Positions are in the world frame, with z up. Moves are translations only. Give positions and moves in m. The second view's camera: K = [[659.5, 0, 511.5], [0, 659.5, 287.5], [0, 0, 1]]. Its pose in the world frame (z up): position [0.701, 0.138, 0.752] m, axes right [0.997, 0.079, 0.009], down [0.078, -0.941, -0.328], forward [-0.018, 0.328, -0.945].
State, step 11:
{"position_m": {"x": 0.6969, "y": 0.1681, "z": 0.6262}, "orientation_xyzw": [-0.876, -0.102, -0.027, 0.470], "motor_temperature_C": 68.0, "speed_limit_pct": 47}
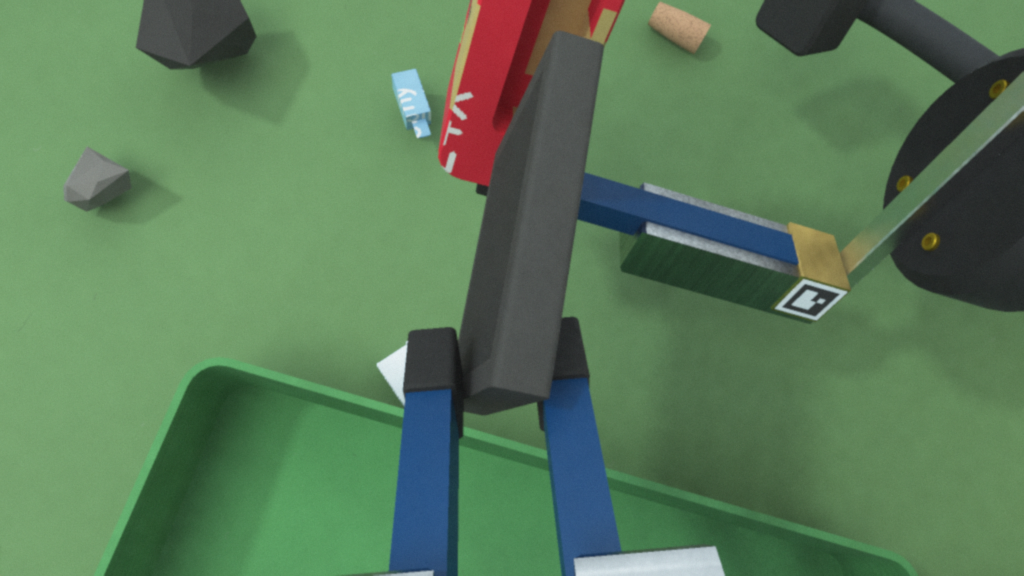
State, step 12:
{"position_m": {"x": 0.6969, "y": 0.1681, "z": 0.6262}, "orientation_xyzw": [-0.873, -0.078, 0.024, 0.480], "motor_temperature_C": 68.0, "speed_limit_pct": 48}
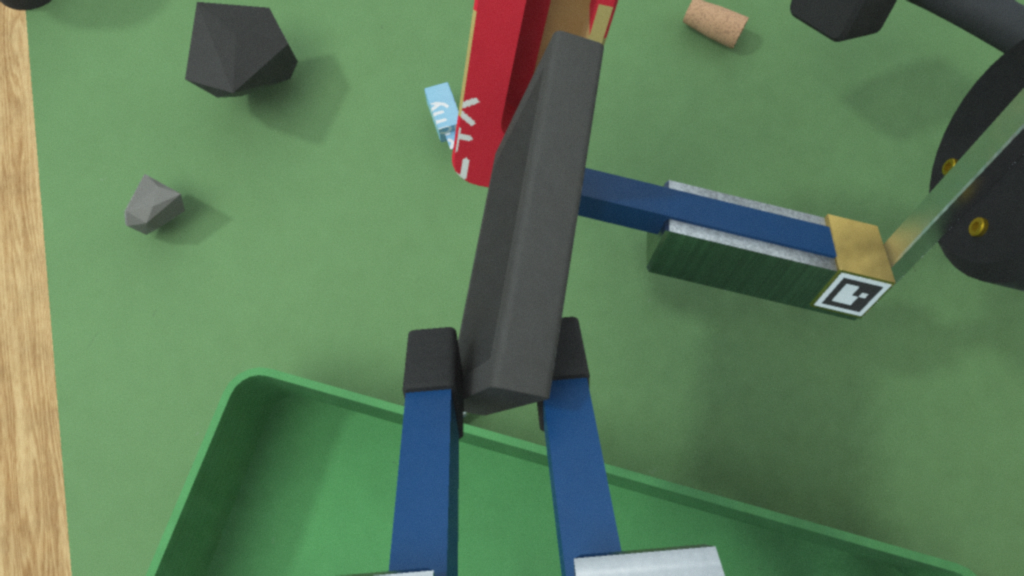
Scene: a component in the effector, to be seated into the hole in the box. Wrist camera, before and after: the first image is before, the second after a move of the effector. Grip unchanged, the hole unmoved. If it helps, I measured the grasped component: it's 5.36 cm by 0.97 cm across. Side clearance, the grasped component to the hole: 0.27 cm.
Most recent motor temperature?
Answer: 68.0 C
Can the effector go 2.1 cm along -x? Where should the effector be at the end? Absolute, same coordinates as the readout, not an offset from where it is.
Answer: {"x": 0.6759, "y": 0.1681, "z": 0.6262}
